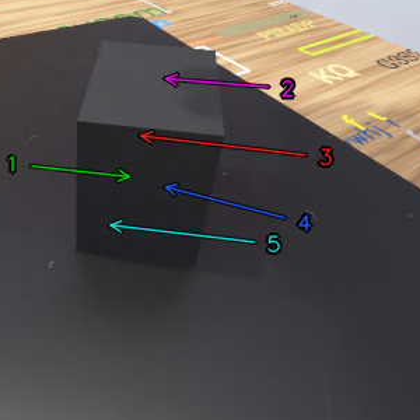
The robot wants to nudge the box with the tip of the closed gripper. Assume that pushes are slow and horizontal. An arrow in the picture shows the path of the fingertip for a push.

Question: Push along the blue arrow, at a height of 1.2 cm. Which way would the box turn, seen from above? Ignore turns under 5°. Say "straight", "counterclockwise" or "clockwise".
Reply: straight
